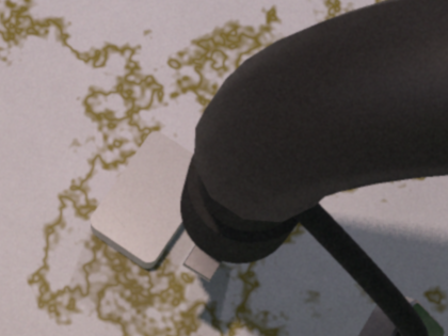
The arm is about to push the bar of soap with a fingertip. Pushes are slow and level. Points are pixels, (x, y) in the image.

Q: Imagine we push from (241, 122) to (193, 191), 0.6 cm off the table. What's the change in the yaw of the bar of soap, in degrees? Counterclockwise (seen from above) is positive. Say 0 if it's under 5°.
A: -9

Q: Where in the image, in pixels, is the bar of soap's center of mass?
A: (151, 199)

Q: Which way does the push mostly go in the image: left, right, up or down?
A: down
